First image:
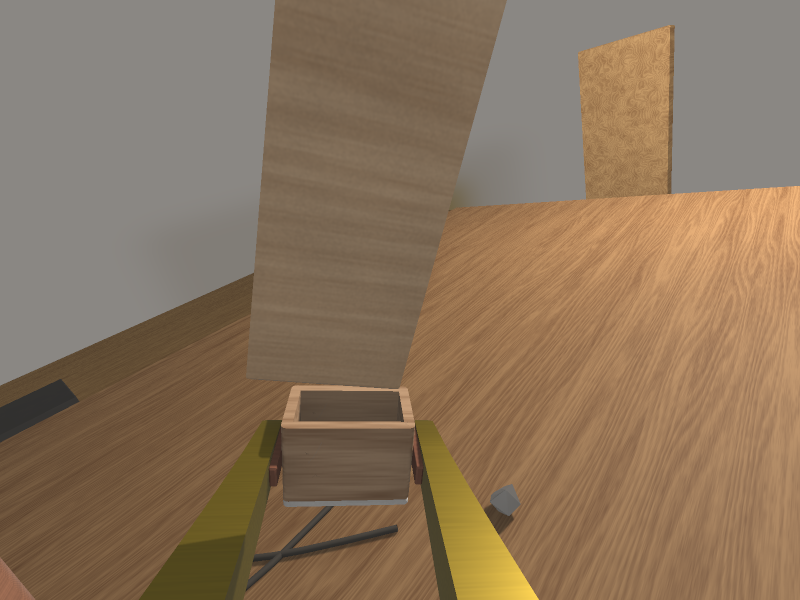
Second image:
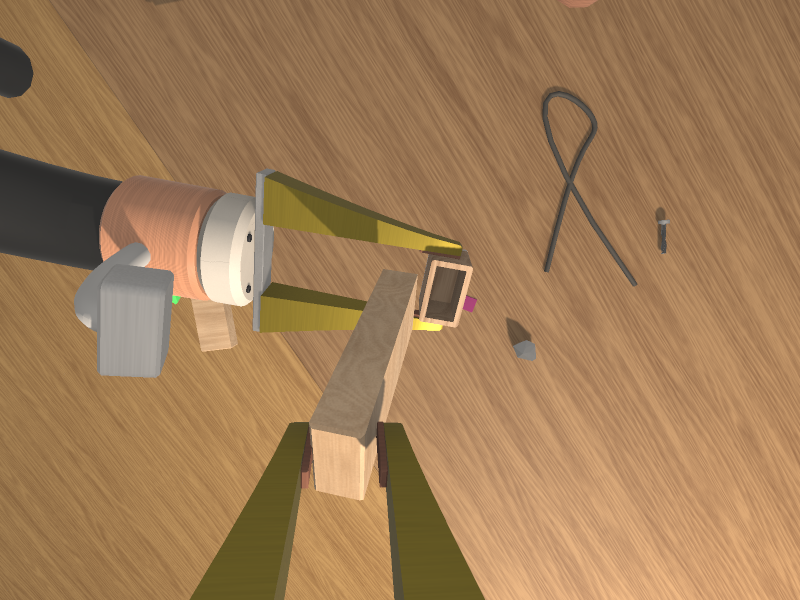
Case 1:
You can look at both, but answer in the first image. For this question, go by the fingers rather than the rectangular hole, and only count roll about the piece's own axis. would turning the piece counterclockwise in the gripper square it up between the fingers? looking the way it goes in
no
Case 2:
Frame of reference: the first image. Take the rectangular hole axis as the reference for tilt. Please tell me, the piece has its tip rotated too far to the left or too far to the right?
Too far to the left.
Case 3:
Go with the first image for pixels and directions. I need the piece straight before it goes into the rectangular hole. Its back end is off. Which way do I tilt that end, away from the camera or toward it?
Away from the camera.
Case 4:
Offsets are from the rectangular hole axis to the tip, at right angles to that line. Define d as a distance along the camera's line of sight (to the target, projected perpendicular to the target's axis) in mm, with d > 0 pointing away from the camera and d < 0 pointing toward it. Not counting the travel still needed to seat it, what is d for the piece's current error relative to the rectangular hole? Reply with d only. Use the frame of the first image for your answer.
-29.6
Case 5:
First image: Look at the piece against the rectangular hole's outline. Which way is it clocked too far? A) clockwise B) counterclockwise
B
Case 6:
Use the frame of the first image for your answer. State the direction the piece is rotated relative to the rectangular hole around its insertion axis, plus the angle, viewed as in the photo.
counterclockwise, 5.5°
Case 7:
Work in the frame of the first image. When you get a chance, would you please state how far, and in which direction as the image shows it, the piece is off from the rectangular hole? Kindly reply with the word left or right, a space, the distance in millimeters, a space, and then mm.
left 7.7 mm
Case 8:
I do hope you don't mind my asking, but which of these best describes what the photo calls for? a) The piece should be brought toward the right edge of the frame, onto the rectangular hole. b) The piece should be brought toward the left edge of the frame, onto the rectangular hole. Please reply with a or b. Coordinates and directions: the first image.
a
